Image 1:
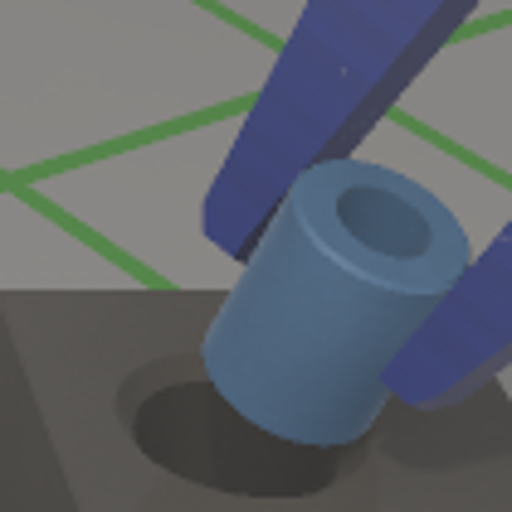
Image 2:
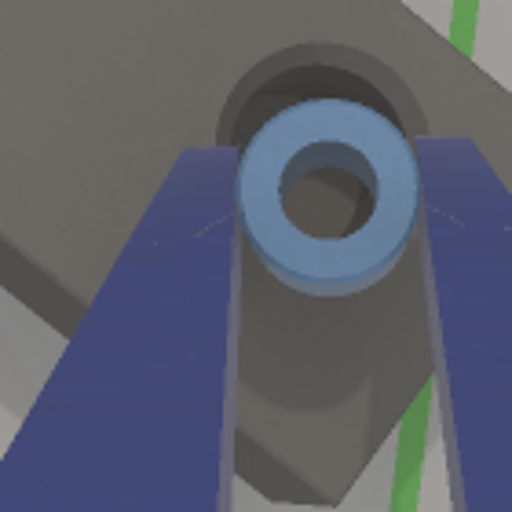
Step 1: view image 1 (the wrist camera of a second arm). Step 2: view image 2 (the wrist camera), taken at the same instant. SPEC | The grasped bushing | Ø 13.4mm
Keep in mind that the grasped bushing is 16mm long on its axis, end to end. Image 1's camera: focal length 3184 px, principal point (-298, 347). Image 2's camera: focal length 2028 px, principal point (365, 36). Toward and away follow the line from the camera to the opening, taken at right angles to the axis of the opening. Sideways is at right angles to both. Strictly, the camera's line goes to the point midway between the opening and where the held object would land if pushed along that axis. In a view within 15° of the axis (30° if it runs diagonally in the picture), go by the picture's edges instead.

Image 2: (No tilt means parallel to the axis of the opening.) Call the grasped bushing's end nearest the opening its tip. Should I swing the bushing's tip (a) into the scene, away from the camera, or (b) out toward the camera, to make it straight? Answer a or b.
b
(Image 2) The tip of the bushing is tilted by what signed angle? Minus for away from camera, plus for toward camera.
-14°
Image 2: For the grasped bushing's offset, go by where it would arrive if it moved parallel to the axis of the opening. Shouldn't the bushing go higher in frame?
Yes
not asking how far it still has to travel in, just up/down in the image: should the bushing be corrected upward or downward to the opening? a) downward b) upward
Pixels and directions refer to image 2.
b
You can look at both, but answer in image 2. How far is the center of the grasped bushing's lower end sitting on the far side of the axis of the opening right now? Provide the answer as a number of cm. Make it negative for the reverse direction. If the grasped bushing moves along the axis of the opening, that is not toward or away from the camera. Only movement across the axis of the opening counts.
-0.25
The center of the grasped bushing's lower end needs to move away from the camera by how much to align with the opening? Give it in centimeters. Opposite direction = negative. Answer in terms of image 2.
0.25
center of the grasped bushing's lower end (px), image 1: (289, 377)
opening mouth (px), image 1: (241, 422)
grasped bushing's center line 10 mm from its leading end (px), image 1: (348, 280)
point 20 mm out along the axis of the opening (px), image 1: (296, 184)
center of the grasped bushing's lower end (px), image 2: (329, 211)
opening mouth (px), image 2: (325, 152)
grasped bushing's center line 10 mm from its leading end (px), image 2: (329, 198)
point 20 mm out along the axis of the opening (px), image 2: (396, 112)
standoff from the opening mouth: 0.19 cm
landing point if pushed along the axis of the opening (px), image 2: (323, 214)
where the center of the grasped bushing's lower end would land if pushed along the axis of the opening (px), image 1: (284, 398)
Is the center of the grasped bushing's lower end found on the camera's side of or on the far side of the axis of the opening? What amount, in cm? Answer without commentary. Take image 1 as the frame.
0.43 cm to the far side
